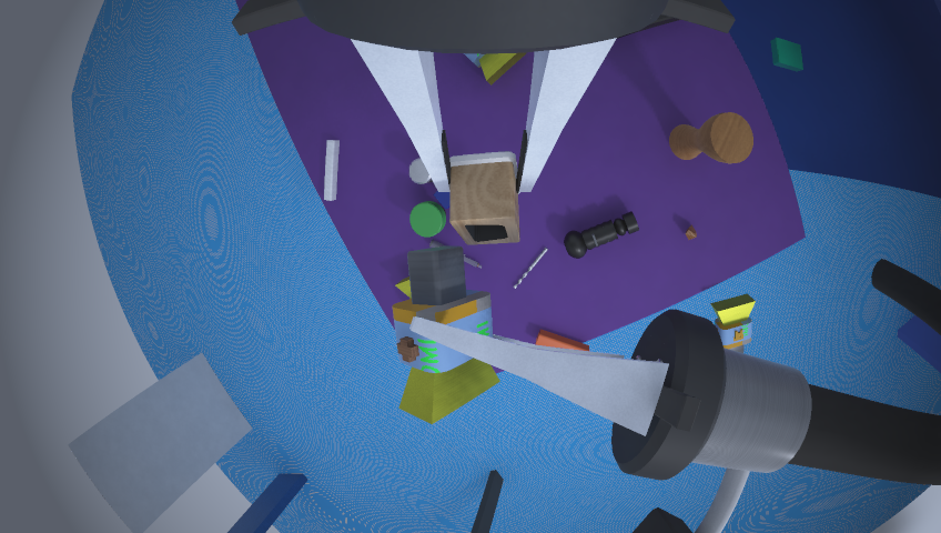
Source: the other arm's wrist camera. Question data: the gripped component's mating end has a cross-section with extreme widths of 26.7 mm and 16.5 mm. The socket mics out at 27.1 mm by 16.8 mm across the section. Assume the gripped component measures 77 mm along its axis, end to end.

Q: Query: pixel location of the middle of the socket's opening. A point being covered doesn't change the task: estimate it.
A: (488, 233)
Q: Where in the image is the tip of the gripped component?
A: (438, 248)
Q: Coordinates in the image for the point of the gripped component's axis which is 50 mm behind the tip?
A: (447, 348)
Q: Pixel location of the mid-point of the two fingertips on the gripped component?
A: (433, 325)
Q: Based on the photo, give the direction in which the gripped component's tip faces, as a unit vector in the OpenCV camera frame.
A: [-0.07, -0.99, -0.14]
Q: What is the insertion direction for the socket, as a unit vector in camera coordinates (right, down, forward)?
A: [-0.01, -0.98, 0.20]
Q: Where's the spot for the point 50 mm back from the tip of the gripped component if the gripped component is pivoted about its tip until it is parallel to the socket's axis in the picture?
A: (437, 355)
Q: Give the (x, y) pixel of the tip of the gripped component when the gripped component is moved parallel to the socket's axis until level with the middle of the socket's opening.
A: (438, 238)
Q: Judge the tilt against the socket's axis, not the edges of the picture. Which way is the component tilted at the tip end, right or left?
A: Left
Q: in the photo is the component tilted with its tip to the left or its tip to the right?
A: left
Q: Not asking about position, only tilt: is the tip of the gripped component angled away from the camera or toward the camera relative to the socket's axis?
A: Toward
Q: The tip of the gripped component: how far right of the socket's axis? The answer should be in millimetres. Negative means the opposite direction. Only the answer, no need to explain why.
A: -23
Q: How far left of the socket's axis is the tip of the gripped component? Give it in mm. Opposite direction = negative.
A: +23
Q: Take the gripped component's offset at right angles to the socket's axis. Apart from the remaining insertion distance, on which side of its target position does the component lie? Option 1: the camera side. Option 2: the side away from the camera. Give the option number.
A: 2
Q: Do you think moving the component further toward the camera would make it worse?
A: No
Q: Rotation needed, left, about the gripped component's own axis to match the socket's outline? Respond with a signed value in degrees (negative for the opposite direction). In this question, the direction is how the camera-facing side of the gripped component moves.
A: -30.2
